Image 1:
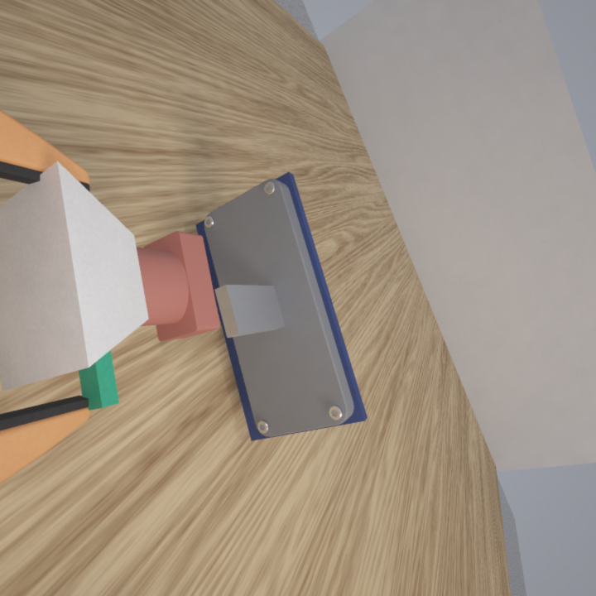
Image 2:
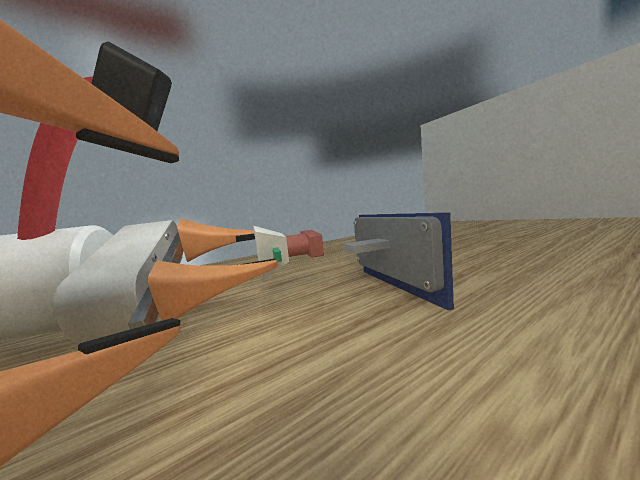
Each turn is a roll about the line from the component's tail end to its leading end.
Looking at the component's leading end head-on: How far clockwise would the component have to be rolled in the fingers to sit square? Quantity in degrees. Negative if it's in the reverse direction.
-14
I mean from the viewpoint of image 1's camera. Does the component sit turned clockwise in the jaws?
No
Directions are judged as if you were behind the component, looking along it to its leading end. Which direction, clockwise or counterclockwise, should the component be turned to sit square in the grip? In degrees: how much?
14° clockwise
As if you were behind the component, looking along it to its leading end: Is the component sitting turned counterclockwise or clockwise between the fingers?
Counterclockwise
